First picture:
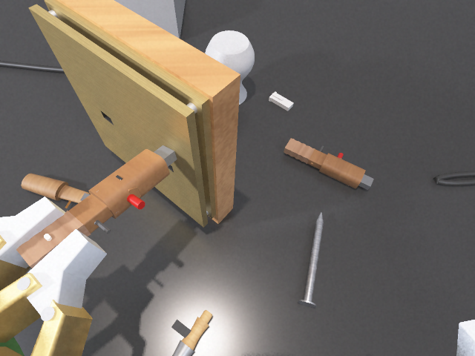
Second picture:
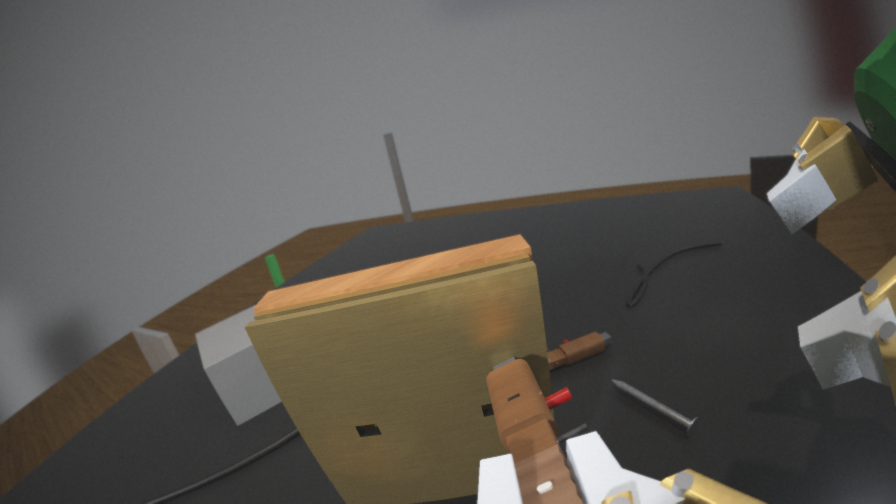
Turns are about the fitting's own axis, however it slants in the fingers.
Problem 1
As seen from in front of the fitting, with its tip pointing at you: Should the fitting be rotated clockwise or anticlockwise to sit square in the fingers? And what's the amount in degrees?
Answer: 15 degrees anticlockwise
